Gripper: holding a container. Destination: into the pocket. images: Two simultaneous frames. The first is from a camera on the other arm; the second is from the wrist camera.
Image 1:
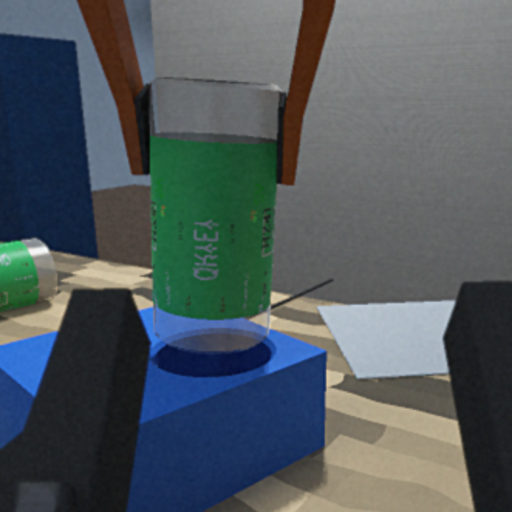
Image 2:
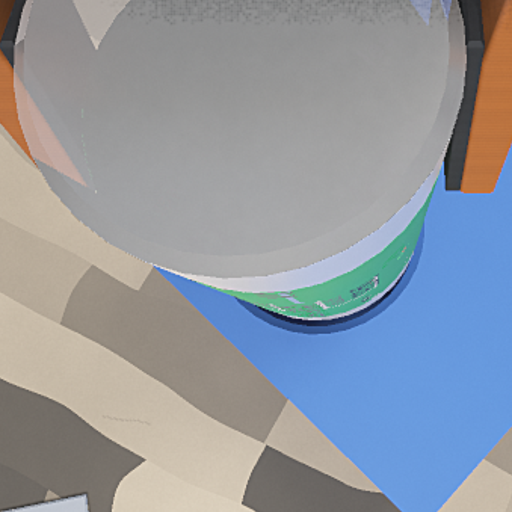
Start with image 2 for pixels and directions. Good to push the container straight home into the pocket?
No. Swing the container's back end 3° right, pivoting on its bottom. Then guide it straight in.
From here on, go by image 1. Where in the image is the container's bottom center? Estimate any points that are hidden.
x=211, y=332
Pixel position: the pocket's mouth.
x=213, y=350
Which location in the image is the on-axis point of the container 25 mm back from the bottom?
x=212, y=276
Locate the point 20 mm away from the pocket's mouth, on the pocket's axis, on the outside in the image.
x=211, y=306
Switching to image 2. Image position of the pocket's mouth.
x=317, y=225
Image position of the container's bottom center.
x=318, y=218
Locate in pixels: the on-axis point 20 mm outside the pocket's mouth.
x=314, y=210
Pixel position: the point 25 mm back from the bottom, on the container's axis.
x=307, y=196
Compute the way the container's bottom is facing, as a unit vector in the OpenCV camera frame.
[0.00, 0.18, 0.98]
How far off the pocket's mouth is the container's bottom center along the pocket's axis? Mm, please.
8 mm
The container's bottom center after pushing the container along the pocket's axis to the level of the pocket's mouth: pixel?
x=318, y=224
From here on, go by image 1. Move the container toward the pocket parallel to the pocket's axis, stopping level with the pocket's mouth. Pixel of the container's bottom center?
x=212, y=350
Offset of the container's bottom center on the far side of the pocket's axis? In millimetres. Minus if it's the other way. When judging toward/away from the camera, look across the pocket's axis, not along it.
0
